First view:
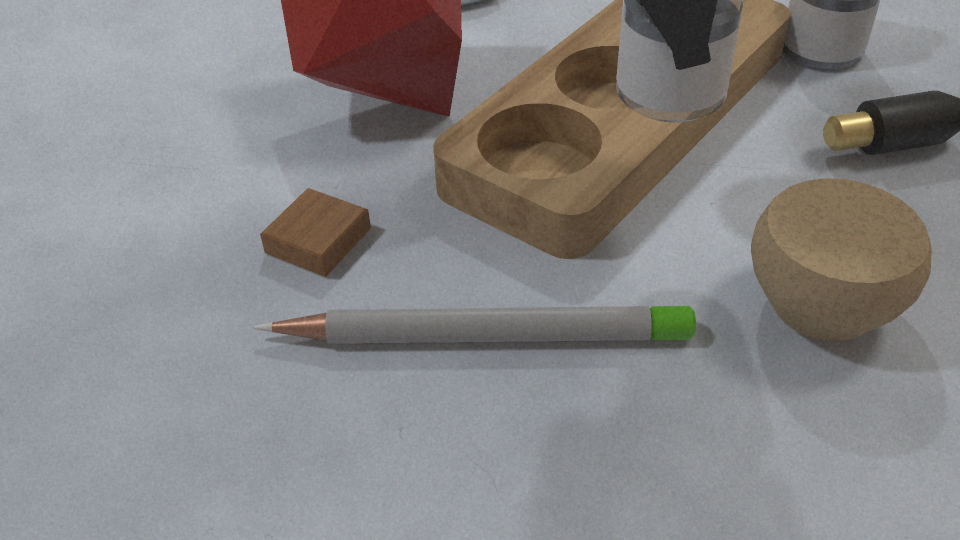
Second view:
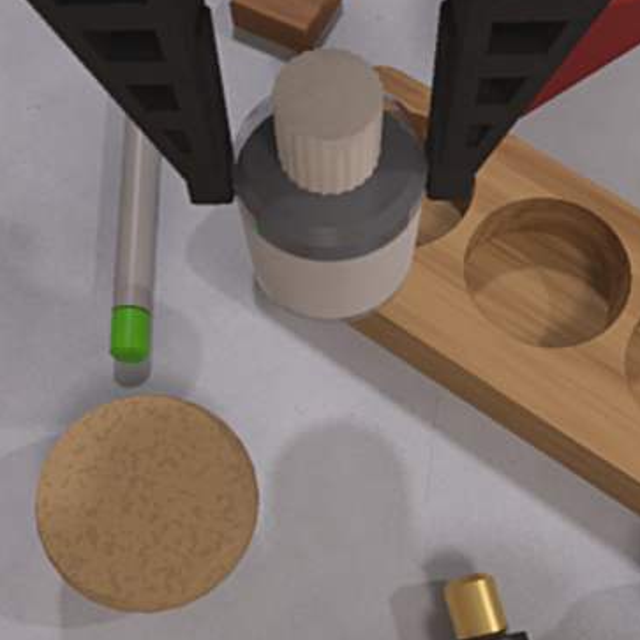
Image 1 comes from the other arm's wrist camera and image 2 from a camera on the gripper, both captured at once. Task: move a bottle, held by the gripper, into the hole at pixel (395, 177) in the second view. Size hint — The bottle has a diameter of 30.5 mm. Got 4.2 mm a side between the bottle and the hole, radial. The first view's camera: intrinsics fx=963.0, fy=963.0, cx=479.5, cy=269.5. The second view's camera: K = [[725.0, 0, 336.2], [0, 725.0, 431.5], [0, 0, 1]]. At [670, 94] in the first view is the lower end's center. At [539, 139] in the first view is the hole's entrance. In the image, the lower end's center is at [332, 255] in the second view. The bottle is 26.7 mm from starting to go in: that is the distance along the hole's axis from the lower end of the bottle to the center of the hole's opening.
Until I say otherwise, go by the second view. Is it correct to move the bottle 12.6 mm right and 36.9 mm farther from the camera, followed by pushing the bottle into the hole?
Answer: Yes. It's already straight, so go ahead.

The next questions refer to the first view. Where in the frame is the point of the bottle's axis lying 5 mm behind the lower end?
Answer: [672, 79]

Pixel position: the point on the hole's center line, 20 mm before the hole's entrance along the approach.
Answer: [540, 85]

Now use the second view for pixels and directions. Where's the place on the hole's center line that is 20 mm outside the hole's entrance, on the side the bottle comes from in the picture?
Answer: [401, 121]

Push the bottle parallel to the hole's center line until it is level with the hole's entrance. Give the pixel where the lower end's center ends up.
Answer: [334, 314]

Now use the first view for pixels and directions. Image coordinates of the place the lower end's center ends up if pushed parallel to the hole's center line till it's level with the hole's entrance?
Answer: [660, 169]
